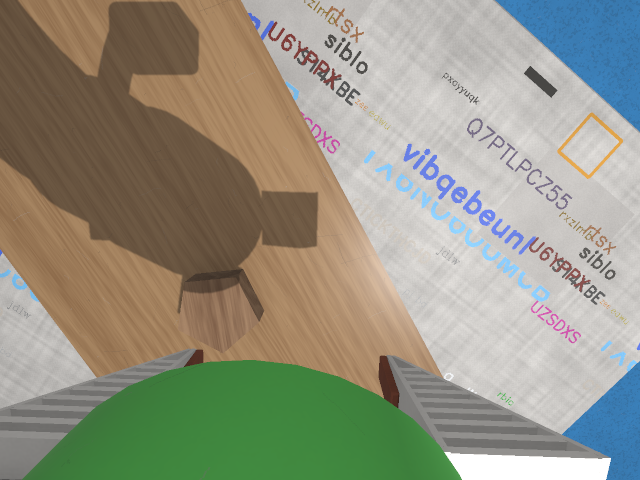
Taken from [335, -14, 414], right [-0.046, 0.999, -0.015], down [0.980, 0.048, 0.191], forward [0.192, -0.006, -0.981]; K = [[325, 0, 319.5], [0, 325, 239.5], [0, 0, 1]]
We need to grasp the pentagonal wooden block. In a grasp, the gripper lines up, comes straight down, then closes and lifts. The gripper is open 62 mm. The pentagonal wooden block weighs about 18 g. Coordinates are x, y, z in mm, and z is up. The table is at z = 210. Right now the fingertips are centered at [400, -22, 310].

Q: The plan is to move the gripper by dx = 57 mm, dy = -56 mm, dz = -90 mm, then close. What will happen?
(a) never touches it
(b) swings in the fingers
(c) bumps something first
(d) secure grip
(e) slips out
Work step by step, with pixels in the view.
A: Open fingertips: [170, 358] and [264, 361]
Their height above the table: 10 mm
Way in: clear.
Between the pads: nothing. They close 6 mm to the side of it.
Answer: a

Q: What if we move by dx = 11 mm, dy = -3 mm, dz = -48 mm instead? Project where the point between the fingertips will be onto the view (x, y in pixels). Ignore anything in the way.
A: [294, 329]

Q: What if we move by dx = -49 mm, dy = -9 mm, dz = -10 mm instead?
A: [273, 221]

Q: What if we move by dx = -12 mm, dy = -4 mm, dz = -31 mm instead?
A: [289, 297]

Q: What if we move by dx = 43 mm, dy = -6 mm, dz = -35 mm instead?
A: [284, 401]

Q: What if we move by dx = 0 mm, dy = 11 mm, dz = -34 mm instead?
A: [322, 321]

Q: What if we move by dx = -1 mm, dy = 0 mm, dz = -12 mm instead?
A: [294, 343]

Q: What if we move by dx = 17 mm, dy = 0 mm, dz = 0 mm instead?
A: [289, 406]
